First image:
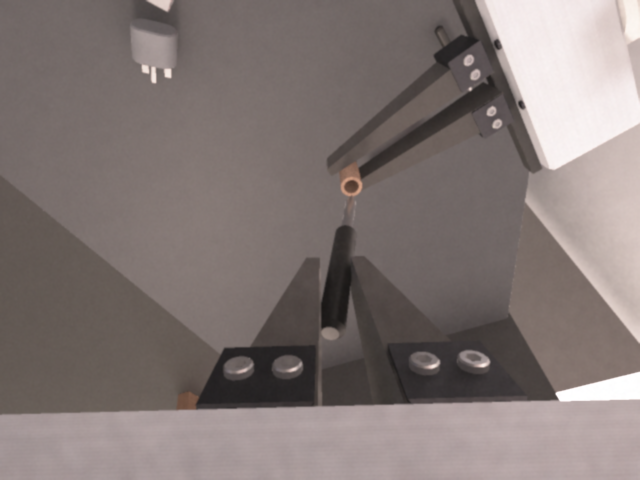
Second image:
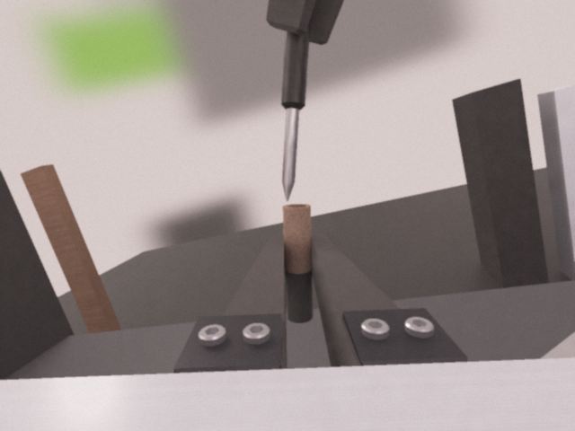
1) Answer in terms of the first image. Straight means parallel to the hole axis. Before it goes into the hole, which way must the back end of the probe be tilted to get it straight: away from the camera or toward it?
The back end must be tilted 2° away from the camera.
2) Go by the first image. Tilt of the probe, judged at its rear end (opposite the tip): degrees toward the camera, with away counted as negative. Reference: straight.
2°
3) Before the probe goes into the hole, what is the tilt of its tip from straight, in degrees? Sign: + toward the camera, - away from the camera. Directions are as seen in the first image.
-2°
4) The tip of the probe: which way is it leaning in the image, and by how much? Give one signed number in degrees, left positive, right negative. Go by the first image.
-9°
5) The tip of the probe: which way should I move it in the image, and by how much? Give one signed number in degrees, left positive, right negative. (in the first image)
9°
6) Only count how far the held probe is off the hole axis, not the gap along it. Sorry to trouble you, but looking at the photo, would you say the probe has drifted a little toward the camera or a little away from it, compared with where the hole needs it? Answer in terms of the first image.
away
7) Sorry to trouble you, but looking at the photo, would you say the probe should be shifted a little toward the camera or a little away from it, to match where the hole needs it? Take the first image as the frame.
toward
